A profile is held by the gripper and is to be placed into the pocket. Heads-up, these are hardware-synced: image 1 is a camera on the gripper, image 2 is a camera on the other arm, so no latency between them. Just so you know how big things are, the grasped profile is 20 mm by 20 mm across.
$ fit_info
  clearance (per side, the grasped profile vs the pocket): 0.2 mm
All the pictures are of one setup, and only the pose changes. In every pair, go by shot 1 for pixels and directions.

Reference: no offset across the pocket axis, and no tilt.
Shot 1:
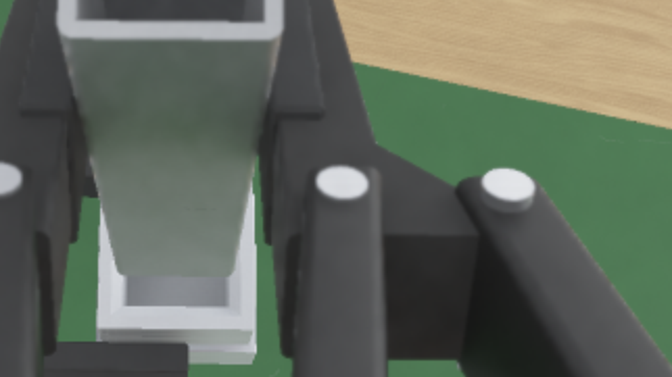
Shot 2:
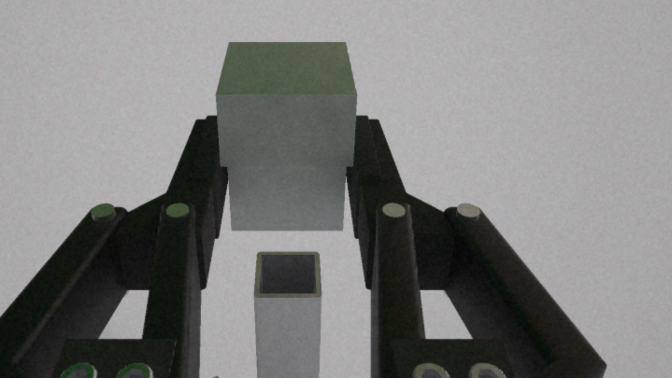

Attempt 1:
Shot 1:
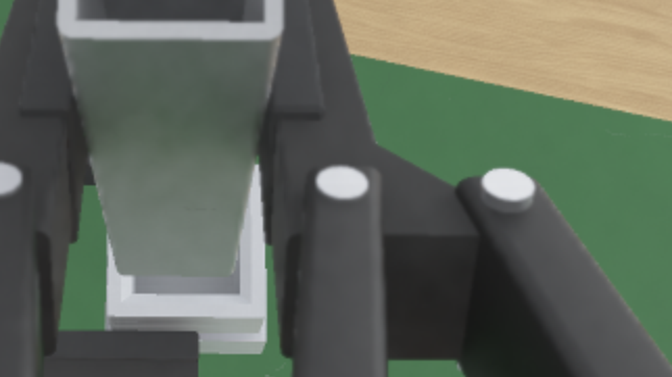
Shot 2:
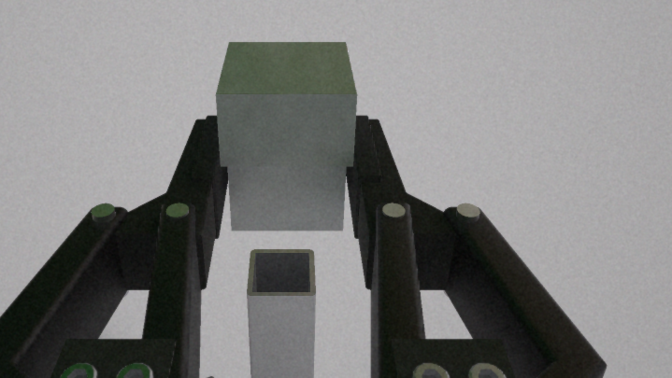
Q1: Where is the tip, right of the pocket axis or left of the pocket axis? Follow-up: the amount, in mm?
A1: Left, 2.0 mm
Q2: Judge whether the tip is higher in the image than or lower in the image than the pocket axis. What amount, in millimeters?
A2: Lower, 1.8 mm
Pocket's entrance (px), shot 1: (186, 238)
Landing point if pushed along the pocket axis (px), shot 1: (176, 248)

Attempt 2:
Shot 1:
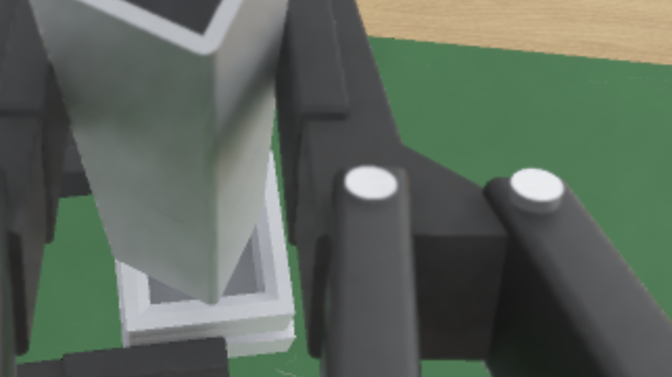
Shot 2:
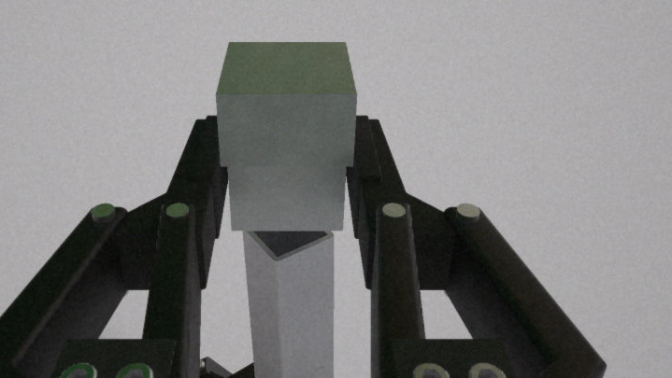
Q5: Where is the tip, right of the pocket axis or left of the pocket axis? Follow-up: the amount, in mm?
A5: Left, 2.4 mm
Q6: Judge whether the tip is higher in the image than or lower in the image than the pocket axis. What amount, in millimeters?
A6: Lower, 0.4 mm
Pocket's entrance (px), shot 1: (201, 238)
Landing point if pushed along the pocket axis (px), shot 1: (187, 240)
